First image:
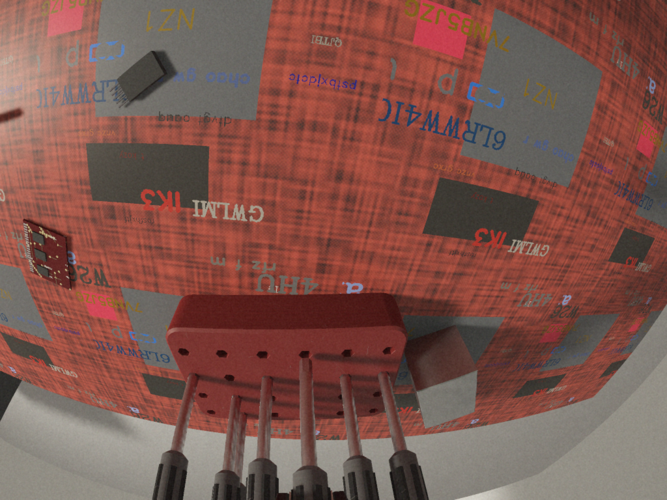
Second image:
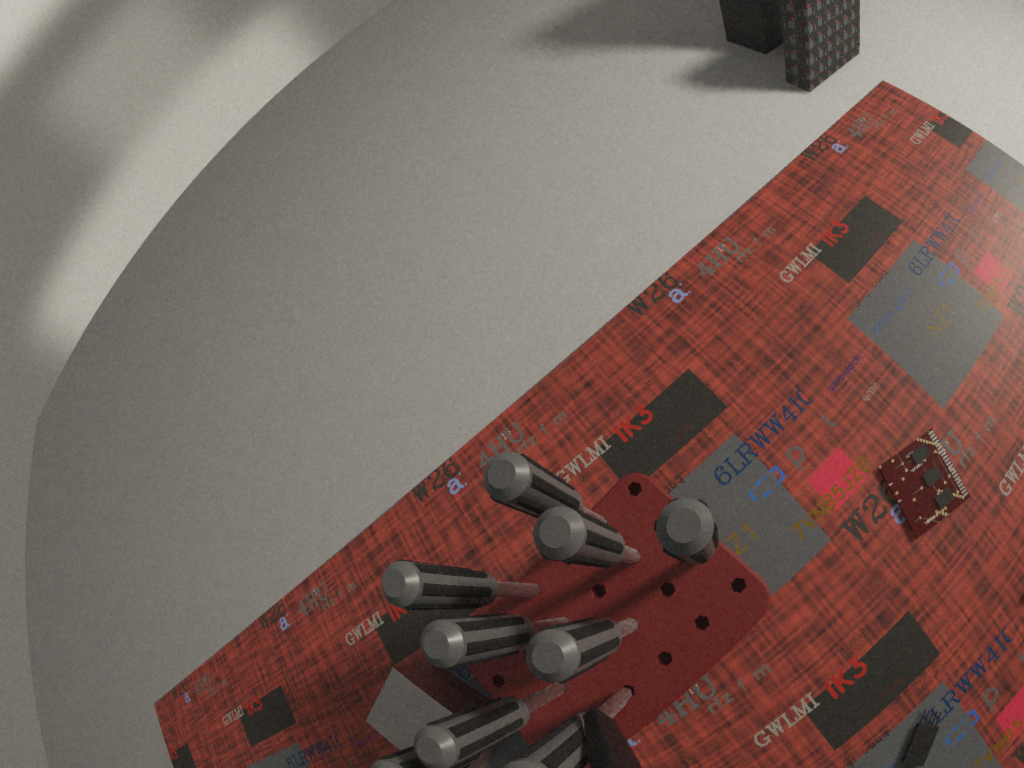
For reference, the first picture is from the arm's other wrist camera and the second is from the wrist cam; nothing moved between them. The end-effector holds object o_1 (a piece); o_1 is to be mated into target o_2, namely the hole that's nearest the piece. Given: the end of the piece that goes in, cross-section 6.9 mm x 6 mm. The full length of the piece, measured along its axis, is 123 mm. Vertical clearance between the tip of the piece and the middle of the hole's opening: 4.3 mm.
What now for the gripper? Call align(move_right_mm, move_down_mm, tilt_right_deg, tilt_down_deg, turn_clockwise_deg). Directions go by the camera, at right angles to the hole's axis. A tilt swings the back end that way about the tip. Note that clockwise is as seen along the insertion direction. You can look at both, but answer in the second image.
align(0.0, 0.0, 0, 0, 0)
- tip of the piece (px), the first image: [305, 360]
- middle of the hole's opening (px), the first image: [305, 354]
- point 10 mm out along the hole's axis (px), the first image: [305, 369]
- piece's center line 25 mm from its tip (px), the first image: [306, 398]
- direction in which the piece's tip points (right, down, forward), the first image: [-0.08, -0.52, 0.85]
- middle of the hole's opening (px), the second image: [627, 691]
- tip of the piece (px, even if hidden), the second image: [625, 693]
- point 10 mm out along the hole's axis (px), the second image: [622, 696]
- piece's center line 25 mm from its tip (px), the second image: [613, 705]
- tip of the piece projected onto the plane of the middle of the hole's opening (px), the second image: [627, 691]
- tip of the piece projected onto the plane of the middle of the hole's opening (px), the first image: [305, 354]
